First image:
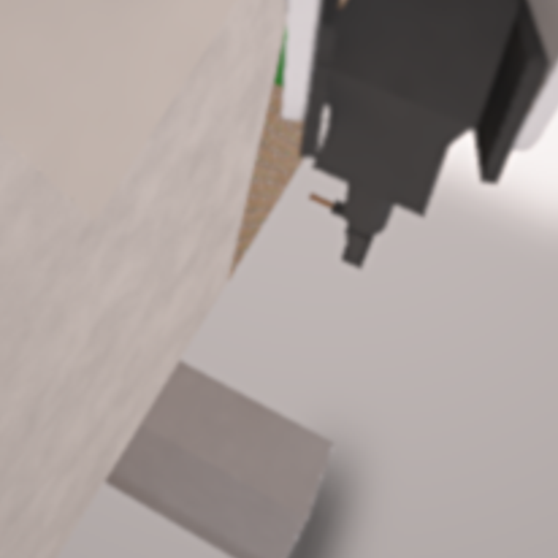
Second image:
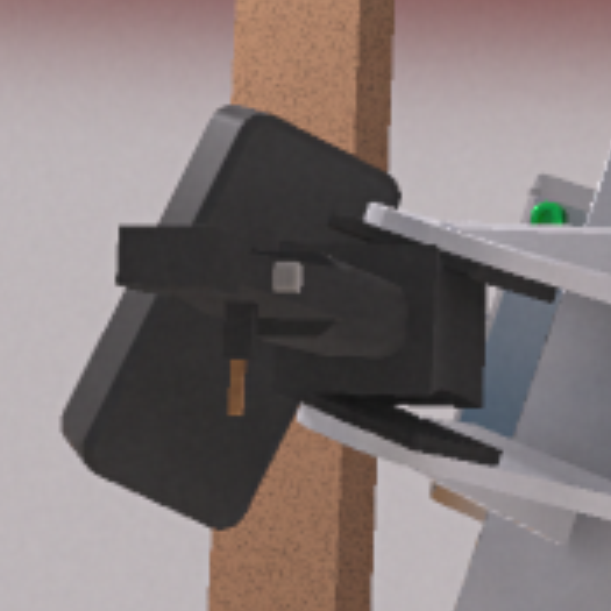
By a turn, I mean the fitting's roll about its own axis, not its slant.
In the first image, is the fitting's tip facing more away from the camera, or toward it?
away
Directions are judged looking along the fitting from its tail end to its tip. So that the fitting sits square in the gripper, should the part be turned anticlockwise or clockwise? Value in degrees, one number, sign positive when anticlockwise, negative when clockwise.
17.6
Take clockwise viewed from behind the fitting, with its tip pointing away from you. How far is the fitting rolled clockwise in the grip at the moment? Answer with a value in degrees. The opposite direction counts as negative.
17.6
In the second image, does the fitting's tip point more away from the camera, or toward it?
toward
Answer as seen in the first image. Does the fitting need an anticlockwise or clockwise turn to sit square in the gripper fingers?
anticlockwise
